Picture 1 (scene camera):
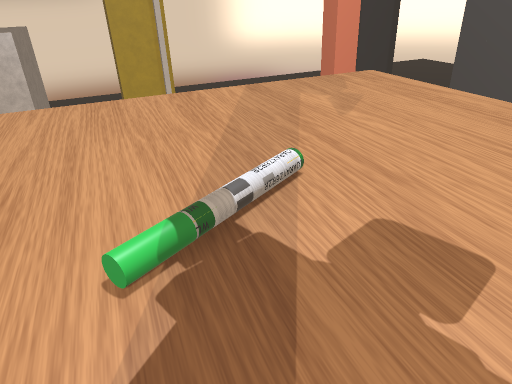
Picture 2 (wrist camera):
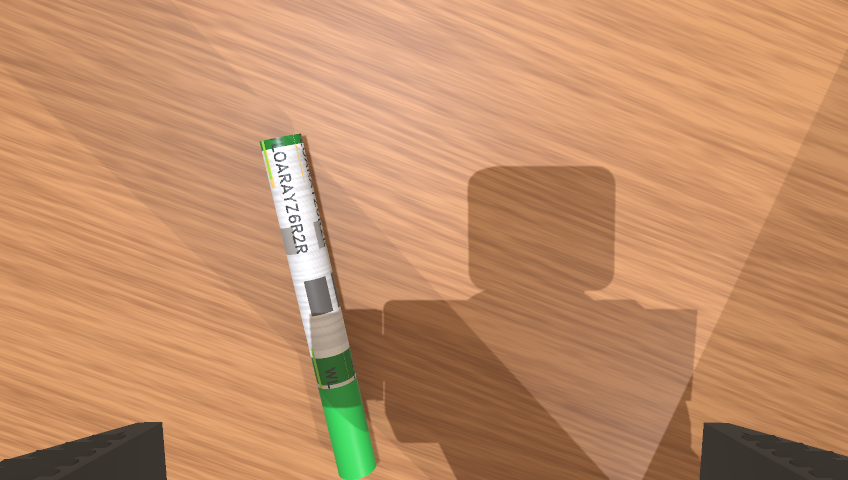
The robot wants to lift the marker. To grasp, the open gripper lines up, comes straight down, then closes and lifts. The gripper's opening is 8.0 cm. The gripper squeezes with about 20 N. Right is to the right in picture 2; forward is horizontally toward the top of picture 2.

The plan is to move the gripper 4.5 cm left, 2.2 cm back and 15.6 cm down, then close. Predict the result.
It's held firmly, and lifts cleanly.

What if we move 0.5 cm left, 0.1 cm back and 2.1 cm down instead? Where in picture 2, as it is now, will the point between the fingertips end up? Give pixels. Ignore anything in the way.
(402, 405)

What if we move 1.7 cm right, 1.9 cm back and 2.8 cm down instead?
(515, 473)

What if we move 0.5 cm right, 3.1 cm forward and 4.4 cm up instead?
(507, 374)
